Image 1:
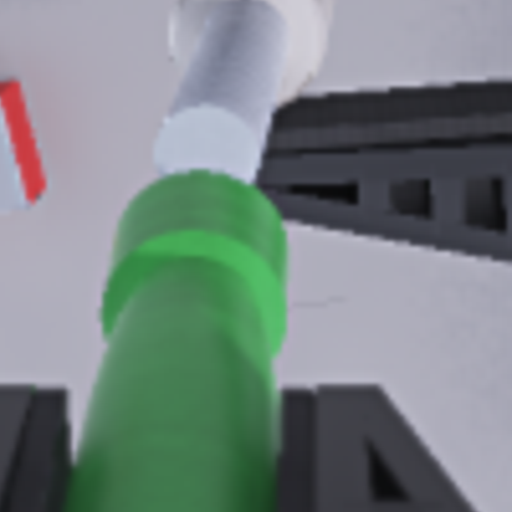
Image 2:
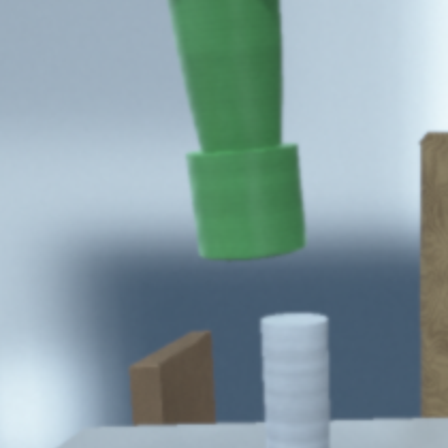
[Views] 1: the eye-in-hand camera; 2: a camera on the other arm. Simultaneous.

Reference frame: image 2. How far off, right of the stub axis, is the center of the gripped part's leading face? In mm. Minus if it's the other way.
-4

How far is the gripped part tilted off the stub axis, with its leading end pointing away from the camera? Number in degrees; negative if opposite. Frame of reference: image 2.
+3

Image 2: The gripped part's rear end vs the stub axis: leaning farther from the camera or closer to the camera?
closer

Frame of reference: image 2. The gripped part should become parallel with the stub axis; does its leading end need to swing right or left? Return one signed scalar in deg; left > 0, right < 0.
+4

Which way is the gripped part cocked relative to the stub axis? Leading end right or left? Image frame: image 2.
right
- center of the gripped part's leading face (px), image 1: (201, 249)
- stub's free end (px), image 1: (206, 156)
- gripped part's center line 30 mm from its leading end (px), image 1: (179, 455)
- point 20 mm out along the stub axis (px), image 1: (174, 250)
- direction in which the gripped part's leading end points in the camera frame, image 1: [0.04, -0.42, 0.90]
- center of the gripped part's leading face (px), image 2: (253, 250)
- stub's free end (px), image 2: (294, 319)
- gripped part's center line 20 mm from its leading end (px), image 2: (231, 61)
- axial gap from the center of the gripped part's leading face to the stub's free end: 8 mm
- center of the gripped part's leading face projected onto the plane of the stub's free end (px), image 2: (257, 320)
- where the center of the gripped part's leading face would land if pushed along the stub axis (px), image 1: (212, 212)

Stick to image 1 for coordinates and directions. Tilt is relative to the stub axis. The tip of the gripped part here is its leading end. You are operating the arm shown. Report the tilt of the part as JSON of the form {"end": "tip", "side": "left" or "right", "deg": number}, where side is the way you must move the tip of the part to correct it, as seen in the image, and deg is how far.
{"end": "tip", "side": "right", "deg": 5}

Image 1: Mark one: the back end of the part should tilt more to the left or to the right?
left
